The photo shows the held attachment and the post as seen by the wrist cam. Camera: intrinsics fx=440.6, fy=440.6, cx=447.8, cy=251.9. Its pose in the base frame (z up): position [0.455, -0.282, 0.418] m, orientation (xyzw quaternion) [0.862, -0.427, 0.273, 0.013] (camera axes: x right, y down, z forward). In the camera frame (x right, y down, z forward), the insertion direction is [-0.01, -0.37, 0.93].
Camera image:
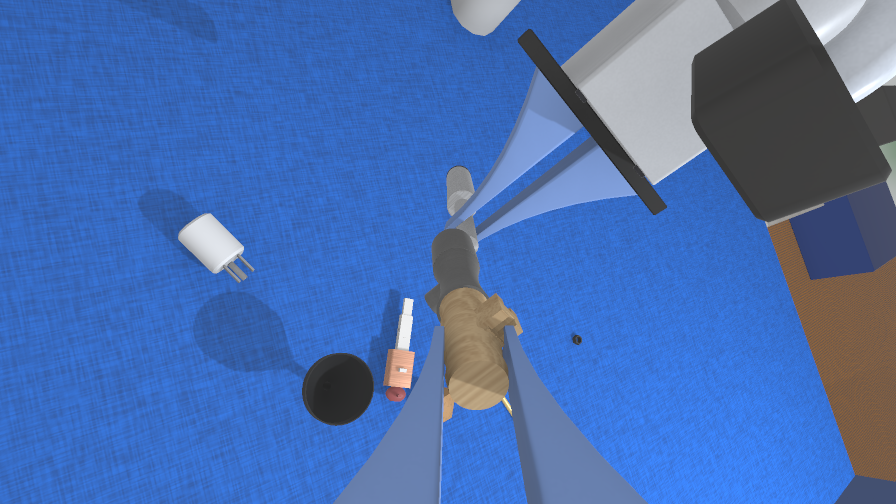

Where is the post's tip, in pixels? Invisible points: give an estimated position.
(467, 247)
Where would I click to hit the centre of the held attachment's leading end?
(452, 247)
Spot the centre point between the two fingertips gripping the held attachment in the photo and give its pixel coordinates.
(473, 341)
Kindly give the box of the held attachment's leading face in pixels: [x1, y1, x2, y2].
[431, 228, 473, 266]
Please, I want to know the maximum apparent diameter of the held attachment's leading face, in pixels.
42
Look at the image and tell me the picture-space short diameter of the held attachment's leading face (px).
38
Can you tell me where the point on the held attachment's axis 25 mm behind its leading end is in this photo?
(457, 275)
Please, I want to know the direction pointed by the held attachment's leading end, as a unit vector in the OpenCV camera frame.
[-0.06, -0.37, 0.93]
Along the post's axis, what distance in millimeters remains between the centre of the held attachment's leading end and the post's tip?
2 mm
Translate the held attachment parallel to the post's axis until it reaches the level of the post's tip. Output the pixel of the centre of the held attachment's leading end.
(452, 245)
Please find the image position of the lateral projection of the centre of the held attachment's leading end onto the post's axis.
(468, 250)
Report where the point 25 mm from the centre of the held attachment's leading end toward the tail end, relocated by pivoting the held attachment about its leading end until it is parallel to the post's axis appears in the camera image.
(453, 274)
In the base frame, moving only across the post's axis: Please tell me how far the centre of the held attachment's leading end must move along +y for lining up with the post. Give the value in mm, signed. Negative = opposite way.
-5
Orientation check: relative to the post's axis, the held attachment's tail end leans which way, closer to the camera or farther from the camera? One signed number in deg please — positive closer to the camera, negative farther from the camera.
-1
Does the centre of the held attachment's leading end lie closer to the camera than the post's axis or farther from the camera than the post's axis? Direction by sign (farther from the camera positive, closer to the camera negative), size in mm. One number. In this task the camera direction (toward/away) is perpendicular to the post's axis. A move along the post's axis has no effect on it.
-1
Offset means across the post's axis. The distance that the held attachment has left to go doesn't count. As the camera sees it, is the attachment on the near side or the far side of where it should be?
the near side
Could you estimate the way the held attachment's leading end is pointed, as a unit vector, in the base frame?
[0.67, 0.05, -0.74]
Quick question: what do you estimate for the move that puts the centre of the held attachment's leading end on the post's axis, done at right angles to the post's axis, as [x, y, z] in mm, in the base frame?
[2.5, -5.1, 2.5]
